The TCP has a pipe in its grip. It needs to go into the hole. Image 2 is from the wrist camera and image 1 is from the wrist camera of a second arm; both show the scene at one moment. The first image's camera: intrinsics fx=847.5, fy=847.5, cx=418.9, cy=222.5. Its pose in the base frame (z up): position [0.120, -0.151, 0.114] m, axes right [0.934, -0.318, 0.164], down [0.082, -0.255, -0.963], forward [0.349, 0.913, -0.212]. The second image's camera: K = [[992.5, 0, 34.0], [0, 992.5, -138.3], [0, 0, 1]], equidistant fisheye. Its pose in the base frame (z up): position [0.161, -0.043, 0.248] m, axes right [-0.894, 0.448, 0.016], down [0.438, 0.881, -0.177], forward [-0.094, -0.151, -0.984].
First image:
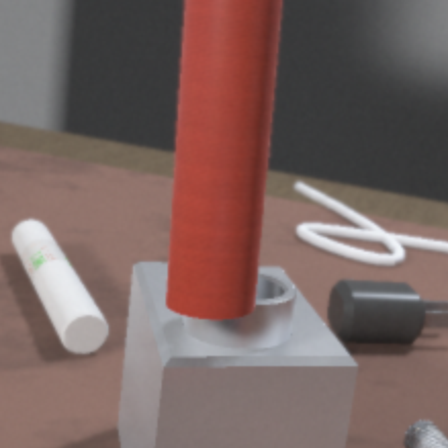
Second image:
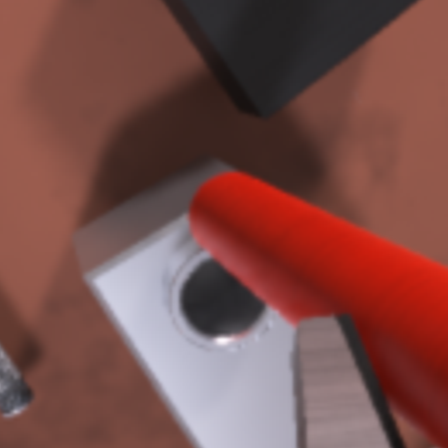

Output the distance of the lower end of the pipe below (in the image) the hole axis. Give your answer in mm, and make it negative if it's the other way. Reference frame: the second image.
-17.2
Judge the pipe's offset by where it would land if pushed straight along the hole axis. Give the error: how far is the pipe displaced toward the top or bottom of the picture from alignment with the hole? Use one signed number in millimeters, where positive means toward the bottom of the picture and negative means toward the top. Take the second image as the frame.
-17.2 mm
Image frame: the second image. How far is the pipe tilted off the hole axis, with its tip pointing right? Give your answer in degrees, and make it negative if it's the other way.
-2.3
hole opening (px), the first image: [243, 284]
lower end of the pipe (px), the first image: [210, 304]
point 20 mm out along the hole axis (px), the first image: [254, 192]
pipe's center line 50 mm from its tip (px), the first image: [231, 41]
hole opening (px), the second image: [225, 297]
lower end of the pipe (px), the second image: [230, 214]
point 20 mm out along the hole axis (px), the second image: [248, 325]
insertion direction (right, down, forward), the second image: [-0.02, 0.18, 0.98]
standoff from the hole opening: 0.5 mm
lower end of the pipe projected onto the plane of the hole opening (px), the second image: [229, 214]
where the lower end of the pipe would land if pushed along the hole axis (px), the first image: [210, 307]
